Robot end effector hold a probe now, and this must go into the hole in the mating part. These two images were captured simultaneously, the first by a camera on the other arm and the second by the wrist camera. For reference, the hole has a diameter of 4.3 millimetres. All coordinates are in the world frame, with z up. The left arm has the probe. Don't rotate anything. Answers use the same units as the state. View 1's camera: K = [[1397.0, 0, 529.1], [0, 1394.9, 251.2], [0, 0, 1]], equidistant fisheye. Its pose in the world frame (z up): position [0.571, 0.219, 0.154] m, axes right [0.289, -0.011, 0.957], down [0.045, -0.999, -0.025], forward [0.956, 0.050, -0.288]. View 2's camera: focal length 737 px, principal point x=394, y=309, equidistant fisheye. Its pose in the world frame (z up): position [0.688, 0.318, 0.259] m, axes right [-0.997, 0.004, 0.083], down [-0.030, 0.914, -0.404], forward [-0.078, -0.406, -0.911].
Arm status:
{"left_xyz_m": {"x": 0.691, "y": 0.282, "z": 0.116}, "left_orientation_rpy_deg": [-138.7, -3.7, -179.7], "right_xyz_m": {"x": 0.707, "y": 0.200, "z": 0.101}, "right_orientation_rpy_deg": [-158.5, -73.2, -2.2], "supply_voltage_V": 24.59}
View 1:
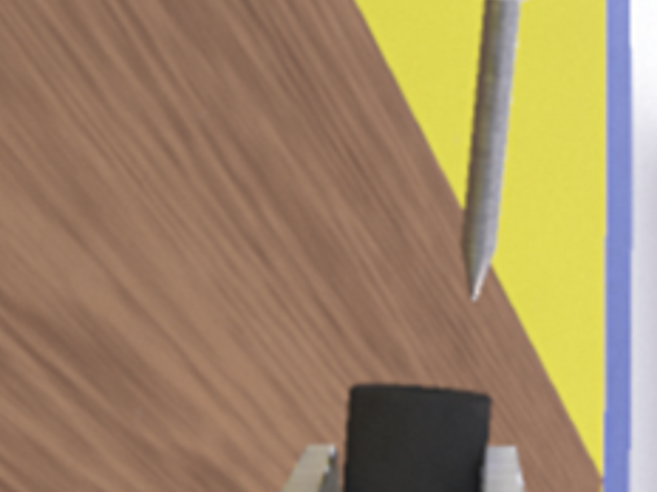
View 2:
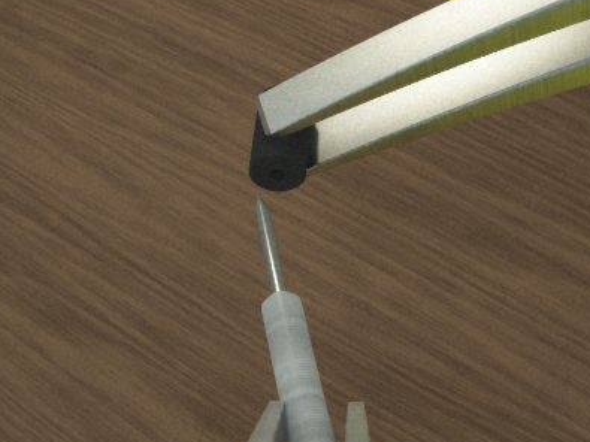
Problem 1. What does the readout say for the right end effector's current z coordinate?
0.101 m

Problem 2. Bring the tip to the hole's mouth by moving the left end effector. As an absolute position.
{"x": 0.687, "y": 0.273, "z": 0.111}

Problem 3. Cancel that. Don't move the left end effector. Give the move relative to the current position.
{"x": 0.000, "y": 0.000, "z": 0.000}
